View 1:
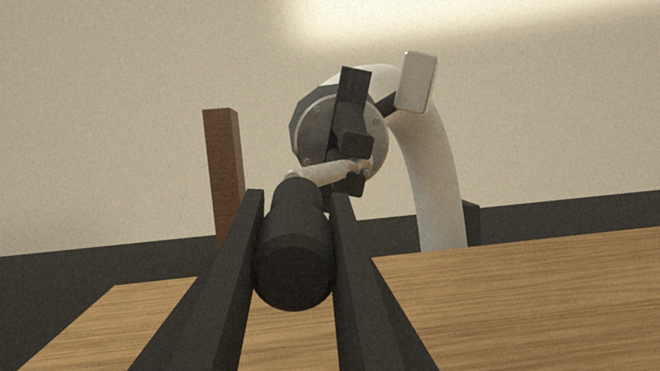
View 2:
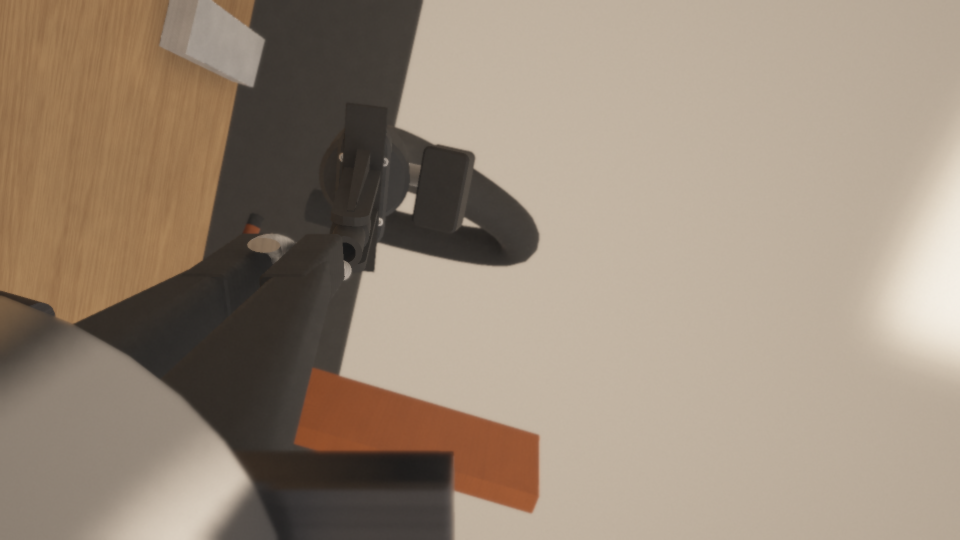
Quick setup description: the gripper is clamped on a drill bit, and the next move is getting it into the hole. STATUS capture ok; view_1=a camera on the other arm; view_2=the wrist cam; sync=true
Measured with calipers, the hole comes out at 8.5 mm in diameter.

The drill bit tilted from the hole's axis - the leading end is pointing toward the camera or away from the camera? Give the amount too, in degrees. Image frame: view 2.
away, 22°
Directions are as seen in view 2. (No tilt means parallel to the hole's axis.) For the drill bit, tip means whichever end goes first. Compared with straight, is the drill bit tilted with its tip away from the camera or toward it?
It's tilted with its tip away from the camera.
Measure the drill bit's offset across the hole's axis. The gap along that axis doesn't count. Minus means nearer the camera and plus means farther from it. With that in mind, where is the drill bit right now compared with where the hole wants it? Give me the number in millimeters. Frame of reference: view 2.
+1.4 mm
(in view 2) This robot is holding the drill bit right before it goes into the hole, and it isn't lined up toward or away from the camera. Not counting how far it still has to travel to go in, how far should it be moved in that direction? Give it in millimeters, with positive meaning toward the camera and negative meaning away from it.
+1.4 mm
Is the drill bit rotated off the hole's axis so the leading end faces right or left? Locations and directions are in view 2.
right
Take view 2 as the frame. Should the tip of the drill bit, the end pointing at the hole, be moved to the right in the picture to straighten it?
No
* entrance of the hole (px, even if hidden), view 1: (297, 200)
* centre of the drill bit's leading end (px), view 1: (293, 181)
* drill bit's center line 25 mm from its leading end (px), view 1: (323, 174)
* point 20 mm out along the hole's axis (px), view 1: (298, 179)
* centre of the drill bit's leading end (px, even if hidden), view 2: (341, 270)
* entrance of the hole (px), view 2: (344, 252)
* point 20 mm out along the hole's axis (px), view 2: (339, 270)
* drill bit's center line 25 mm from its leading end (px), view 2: (325, 265)
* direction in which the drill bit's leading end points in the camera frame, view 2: [-0.02, 0.07, 1.00]
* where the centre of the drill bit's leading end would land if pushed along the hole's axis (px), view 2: (345, 256)
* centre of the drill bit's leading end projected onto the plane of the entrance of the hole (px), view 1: (291, 199)
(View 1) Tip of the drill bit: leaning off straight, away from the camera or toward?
Toward
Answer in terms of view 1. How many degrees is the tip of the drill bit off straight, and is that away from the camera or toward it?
9°, toward the camera
